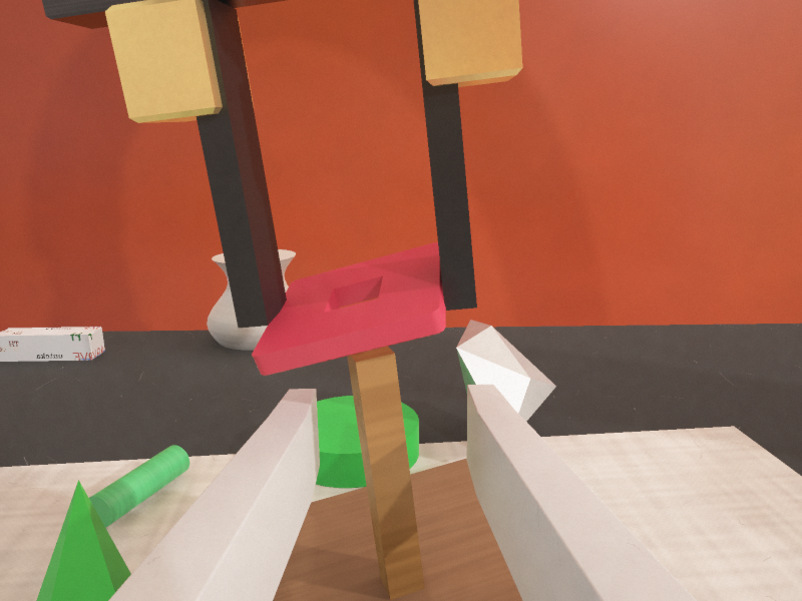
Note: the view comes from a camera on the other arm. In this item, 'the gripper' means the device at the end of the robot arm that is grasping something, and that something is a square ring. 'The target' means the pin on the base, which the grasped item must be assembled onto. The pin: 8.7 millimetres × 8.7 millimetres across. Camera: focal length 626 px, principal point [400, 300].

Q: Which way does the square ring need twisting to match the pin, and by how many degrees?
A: Counterclockwise, 23°
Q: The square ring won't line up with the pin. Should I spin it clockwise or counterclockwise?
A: Spin it 23° counterclockwise.
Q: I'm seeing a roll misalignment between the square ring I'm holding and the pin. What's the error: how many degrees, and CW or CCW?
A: 23° CW
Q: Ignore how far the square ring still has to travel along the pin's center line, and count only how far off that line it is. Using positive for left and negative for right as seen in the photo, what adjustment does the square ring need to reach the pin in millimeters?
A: -1 mm
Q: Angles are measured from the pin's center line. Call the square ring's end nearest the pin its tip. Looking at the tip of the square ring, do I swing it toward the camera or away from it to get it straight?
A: Toward
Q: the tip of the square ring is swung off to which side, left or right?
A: right
